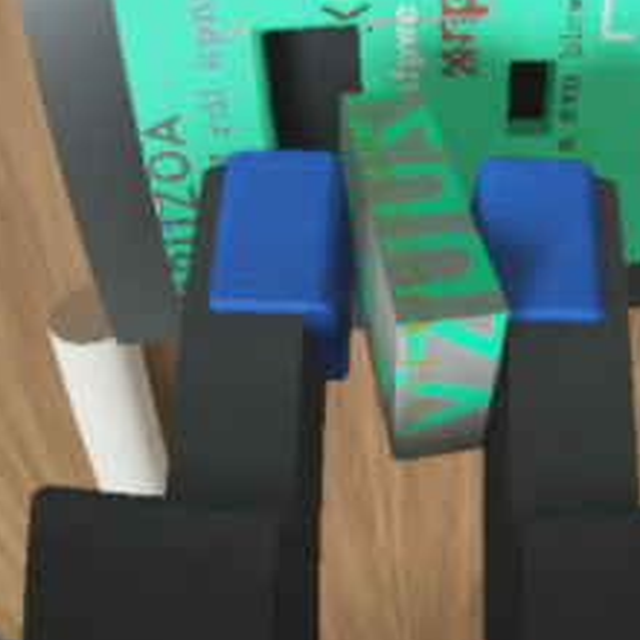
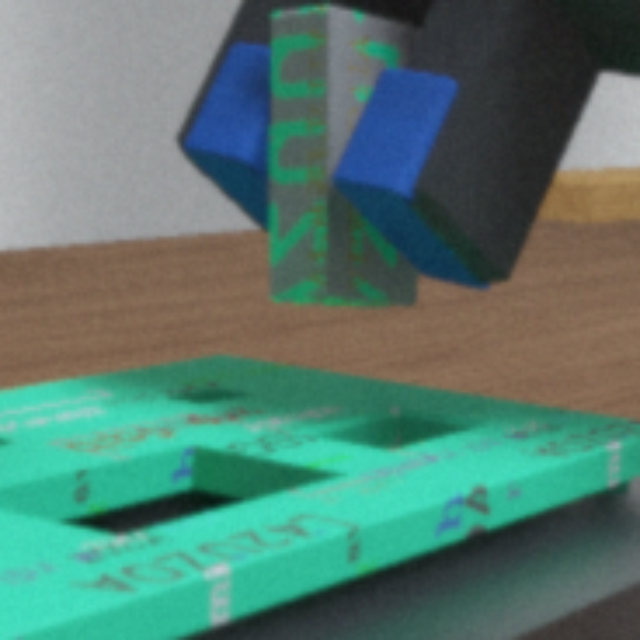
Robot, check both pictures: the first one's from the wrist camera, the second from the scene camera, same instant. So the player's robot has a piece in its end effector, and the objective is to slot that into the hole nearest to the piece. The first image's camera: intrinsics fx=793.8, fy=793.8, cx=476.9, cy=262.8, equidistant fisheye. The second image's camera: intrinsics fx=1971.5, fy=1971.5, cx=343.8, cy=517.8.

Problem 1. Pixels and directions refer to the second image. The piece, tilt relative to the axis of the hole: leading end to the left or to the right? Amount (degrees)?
2° right
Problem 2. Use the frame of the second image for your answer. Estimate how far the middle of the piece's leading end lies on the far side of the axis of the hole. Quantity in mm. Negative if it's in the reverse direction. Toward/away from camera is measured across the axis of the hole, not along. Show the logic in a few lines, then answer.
The second image: leading end at [345, 304], hole at [393, 428]
The first image: leading end at [378, 158], hole at [315, 110]
Let g be the gap along the axis, d the offset away from the second image's camera, and s the offset to the right in the second image
s ≈ -6.5 mm
In the second image it looks 14.2 mm out along the axis: 0.98 g + 0.19 d = 14.2
In the first image it looks 7.4 mm across the axis (right is positive): 0.68 d - 0.74 s = 7.4
Solving: g = 13.8 mm, d = 3.8 mm
So: 3.8
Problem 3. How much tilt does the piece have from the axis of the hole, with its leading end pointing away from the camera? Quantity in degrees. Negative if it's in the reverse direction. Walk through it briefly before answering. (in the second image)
If it were straight, the piece would be seen about 83° from end-on
It's seen about 92° from end-on
Its rear end leans 92 - 83 = 9° further from the camera, so its leading end points nearer to the camera
So: -9
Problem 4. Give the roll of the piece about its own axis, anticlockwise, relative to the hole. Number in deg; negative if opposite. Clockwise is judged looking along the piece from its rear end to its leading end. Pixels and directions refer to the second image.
-4
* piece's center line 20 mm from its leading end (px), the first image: [414, 286]
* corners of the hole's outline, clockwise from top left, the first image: [256, 33], [359, 25], [368, 181], [276, 187]
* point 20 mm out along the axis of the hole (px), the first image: [307, 195]
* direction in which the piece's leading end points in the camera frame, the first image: [-0.26, -0.68, 0.69]
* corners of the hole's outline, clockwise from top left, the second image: [297, 432], [399, 409], [485, 423], [387, 449]
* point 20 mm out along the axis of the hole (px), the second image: [403, 257]
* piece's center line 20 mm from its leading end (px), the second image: [346, 132]
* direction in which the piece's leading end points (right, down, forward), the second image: [-0.01, 1.00, 0.07]
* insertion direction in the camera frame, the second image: [-0.05, 0.97, 0.24]
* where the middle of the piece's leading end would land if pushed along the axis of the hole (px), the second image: [339, 419]
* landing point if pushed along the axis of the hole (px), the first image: [375, 104]
